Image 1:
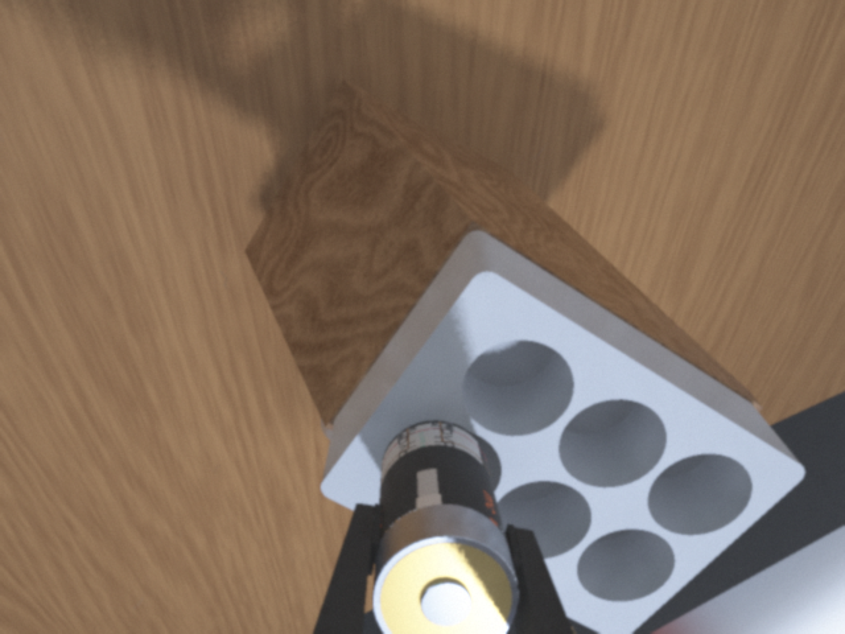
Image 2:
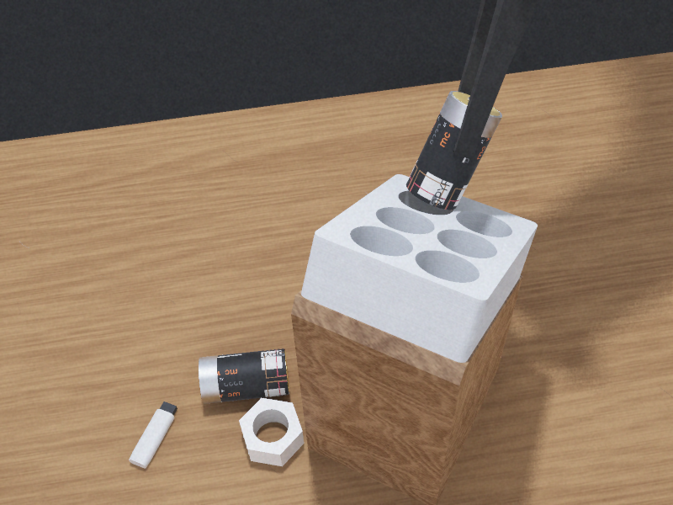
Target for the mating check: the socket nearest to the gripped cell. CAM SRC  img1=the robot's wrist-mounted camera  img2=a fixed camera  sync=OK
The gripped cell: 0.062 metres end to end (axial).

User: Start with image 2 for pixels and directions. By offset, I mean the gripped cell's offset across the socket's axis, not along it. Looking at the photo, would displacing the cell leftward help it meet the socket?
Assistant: Yes
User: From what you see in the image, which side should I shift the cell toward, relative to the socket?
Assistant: The left
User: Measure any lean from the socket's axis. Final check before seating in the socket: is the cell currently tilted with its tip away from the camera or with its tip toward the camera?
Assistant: It is tilted with its tip 2° toward the camera.
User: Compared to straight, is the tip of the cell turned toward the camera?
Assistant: Yes
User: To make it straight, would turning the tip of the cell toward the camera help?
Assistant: No
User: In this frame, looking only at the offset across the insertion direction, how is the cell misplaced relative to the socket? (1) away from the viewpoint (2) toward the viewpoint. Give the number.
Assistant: 1
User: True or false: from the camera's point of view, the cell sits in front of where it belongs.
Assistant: False
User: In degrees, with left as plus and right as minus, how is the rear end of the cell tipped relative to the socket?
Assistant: -10°
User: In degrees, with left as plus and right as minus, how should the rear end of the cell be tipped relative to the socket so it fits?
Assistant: +10°
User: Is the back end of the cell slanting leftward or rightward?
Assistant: It slants rightward.
